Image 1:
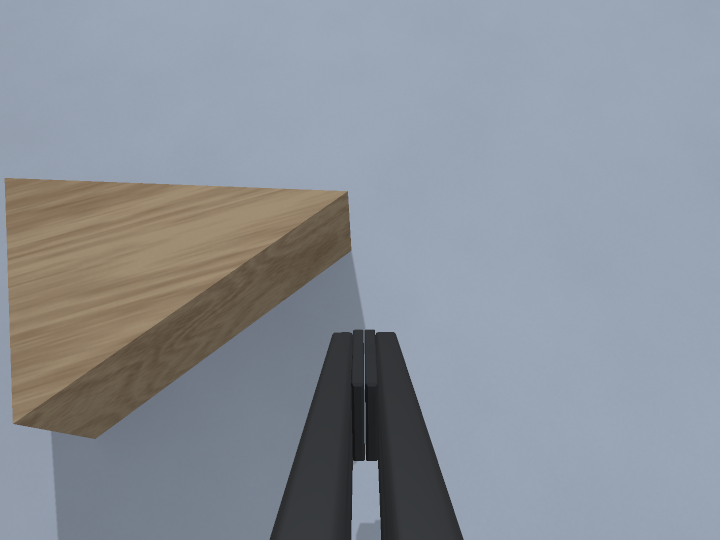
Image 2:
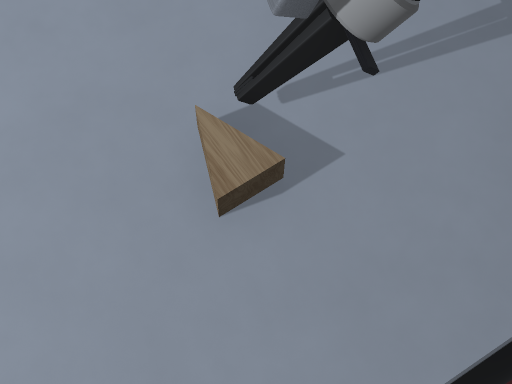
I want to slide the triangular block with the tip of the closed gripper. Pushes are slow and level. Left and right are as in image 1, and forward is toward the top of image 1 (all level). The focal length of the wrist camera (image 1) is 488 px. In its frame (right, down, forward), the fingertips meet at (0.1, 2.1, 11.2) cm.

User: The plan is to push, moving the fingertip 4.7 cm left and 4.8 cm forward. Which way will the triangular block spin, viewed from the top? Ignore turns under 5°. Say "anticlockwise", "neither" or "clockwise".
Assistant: anticlockwise

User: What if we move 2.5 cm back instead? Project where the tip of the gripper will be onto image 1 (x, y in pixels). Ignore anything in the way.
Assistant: (364, 480)
